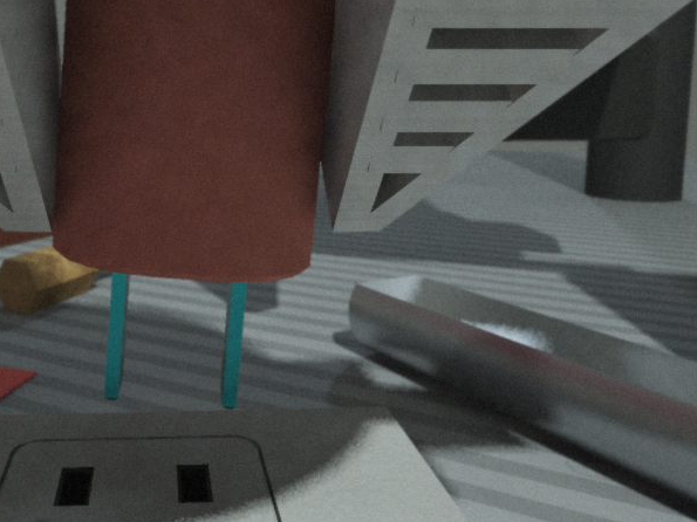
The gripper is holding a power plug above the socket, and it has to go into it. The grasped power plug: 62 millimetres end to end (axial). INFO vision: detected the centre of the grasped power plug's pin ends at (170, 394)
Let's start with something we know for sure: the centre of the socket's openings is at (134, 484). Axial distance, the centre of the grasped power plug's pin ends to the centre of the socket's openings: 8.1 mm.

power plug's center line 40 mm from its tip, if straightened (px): (168, 28)
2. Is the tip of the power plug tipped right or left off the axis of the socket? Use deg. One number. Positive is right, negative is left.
-5
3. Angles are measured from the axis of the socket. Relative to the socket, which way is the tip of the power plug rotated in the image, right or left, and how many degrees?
Left, 5 degrees
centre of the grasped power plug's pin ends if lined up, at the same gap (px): (133, 412)
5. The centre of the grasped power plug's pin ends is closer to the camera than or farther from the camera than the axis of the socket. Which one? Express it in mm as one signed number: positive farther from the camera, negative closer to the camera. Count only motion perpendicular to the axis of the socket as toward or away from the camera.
5
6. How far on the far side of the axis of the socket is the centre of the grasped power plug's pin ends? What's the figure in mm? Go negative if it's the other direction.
5
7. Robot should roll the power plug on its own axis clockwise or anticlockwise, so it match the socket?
anticlockwise
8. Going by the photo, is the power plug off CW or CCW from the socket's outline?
It's off 3° CW.
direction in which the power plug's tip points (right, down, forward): [-0.08, 0.99, 0.14]
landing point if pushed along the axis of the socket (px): (171, 463)
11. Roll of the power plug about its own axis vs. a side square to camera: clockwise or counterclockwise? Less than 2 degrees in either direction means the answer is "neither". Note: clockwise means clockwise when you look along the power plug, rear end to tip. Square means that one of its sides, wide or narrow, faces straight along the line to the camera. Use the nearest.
neither
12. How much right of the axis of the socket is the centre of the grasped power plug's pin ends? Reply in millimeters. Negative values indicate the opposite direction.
4
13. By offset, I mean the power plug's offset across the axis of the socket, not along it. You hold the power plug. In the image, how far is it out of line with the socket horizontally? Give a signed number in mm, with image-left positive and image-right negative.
-4 mm
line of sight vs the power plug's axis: 69 degrees
